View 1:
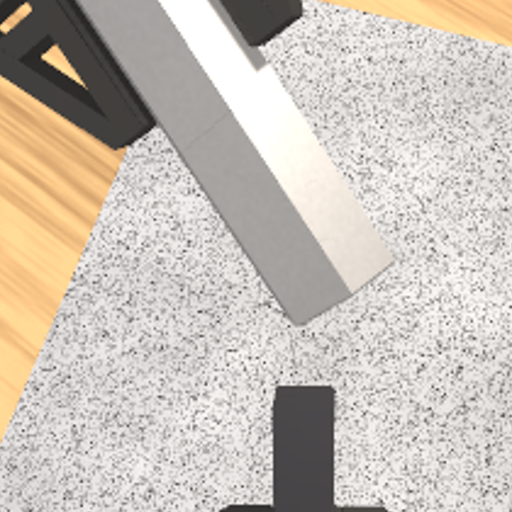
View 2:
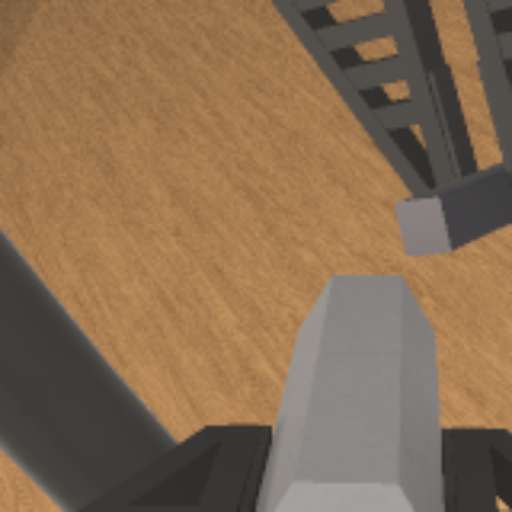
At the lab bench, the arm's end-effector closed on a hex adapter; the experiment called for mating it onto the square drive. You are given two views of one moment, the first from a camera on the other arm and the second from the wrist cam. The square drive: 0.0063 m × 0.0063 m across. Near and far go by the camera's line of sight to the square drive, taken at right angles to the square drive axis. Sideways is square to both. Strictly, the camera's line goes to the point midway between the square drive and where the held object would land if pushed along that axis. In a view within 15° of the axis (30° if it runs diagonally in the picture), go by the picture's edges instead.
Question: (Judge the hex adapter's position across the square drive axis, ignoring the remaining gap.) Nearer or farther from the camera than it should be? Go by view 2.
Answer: farther

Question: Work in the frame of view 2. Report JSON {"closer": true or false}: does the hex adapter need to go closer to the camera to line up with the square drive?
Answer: {"closer": true}

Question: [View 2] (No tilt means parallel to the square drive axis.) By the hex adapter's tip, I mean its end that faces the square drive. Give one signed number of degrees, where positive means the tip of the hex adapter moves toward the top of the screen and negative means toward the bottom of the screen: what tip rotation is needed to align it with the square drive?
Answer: -17

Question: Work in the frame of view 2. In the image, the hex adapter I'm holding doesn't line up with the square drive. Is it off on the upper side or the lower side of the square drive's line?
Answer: lower

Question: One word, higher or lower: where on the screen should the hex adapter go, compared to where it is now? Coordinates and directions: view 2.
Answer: higher

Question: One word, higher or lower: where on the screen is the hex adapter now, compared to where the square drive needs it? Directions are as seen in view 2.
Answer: lower

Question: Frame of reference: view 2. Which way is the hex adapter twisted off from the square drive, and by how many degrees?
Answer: Clockwise, 16°

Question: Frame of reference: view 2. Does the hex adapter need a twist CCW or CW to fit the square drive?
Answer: It needs a 16° twist CCW.

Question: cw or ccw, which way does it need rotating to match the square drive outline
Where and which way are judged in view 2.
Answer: ccw

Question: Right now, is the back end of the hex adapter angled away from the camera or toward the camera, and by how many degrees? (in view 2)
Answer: Toward the camera, 31 degrees

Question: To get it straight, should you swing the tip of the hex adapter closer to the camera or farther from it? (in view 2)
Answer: closer
